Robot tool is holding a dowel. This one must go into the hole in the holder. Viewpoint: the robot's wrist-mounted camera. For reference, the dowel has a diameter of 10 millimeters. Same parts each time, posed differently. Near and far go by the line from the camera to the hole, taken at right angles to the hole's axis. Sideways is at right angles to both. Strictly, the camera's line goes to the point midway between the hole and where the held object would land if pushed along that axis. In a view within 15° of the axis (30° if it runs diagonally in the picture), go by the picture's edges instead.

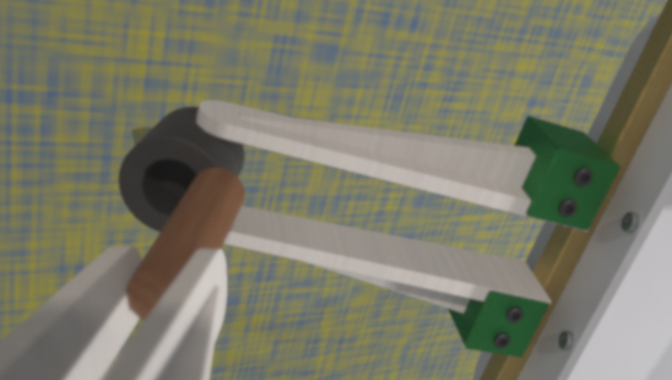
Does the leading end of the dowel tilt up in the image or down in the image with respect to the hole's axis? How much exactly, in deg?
5° up
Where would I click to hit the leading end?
[219, 191]
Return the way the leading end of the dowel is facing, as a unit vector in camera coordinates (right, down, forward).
[0.02, -0.51, 0.86]

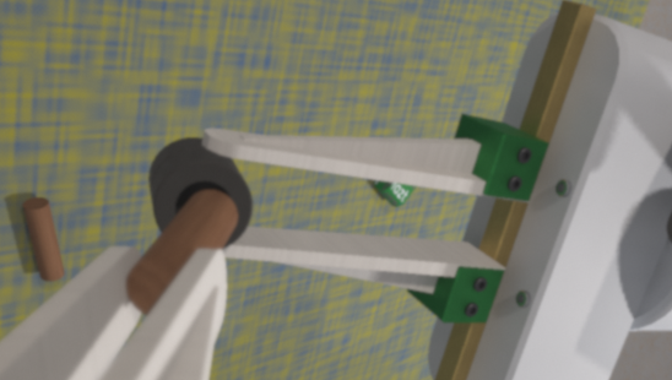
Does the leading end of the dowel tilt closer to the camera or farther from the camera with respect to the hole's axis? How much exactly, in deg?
5° farther
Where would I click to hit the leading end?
[211, 214]
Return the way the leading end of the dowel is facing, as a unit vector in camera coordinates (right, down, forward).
[-0.04, -0.35, 0.93]

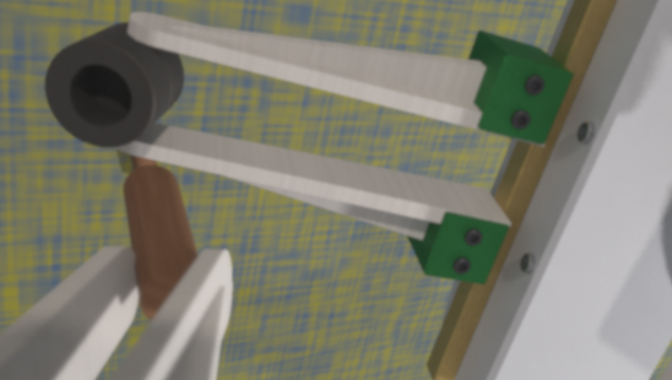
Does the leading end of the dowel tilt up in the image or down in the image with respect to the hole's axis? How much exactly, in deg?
8° up
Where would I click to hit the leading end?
[151, 189]
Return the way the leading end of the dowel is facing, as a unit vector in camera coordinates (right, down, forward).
[-0.36, -0.52, 0.78]

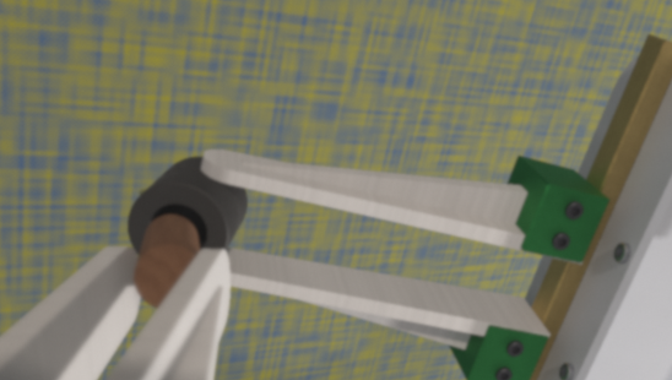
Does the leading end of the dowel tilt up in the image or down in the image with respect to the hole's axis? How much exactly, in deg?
10° down
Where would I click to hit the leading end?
[171, 240]
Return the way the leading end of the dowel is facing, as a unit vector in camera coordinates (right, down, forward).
[-0.29, -0.17, 0.94]

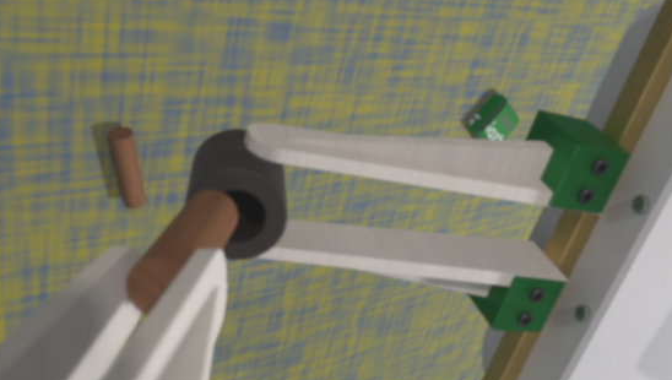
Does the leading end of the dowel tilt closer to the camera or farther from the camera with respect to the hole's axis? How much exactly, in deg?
7° farther
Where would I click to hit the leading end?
[211, 214]
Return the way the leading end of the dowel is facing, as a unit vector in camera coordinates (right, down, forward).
[-0.04, -0.35, 0.93]

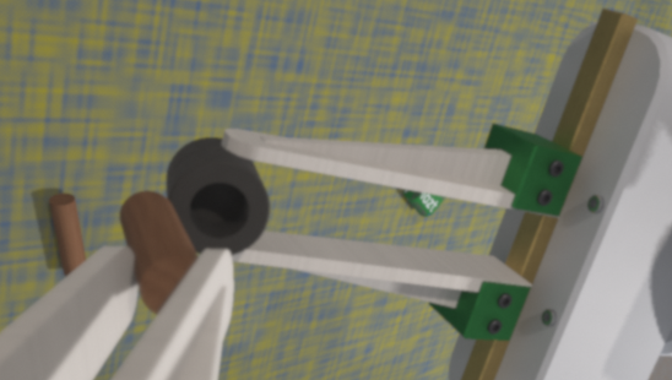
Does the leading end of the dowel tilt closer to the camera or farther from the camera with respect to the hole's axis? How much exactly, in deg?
0°
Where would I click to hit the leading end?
[147, 216]
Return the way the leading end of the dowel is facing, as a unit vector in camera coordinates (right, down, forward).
[-0.41, -0.34, 0.85]

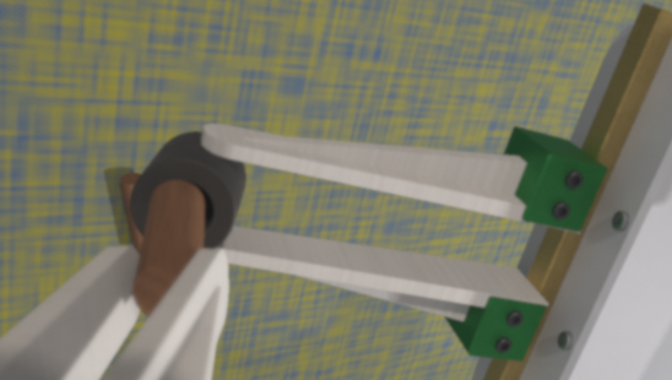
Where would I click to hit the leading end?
[177, 204]
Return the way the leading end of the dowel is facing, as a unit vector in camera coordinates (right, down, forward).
[-0.23, -0.42, 0.88]

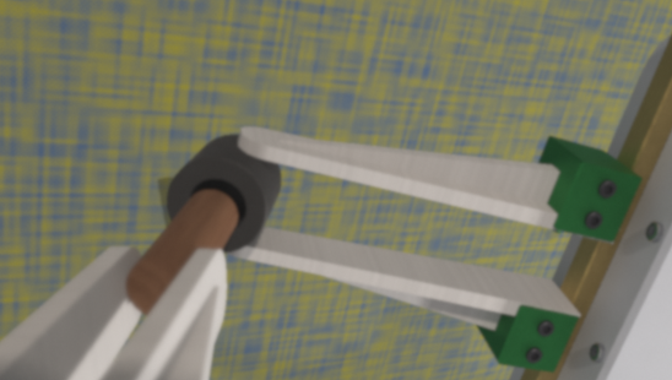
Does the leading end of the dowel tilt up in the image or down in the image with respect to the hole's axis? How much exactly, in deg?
0°
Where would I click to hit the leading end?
[211, 214]
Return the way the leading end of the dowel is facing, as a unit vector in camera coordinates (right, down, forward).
[-0.04, -0.35, 0.93]
